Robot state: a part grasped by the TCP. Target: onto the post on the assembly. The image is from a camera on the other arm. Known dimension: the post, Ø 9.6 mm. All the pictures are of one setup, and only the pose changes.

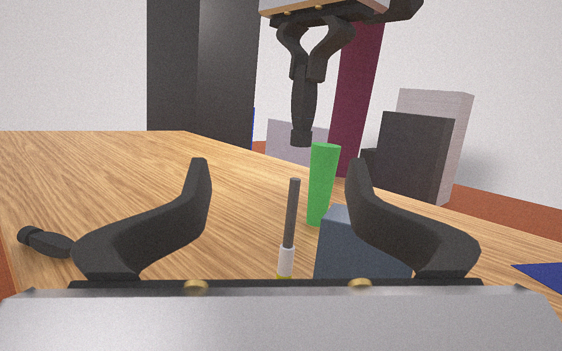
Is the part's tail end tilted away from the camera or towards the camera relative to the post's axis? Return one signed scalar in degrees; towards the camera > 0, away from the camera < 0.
+2
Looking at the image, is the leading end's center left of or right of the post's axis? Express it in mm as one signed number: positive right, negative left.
+1.1
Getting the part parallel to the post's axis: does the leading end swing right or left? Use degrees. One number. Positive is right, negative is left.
-3

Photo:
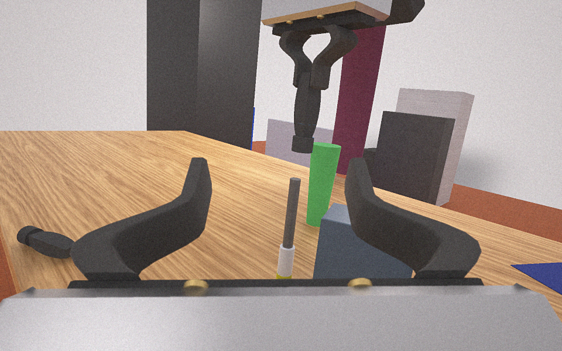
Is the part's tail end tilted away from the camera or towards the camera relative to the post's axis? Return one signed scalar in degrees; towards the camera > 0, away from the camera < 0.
0
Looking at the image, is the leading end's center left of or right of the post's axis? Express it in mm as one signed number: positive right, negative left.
+2.6
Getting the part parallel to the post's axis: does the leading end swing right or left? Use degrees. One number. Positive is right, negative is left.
0

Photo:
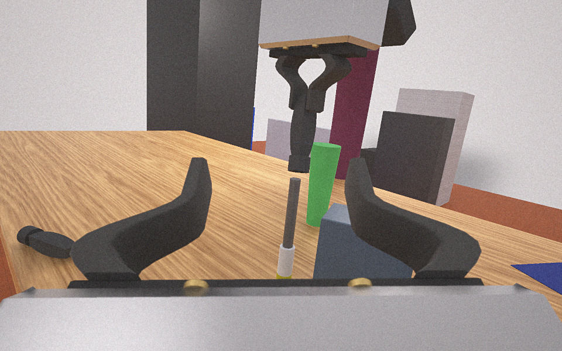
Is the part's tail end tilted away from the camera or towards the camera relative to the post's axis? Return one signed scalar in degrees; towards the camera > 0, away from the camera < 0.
-19
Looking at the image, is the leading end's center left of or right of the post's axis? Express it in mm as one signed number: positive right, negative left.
+1.7
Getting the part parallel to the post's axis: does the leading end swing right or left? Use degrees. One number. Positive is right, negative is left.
-1
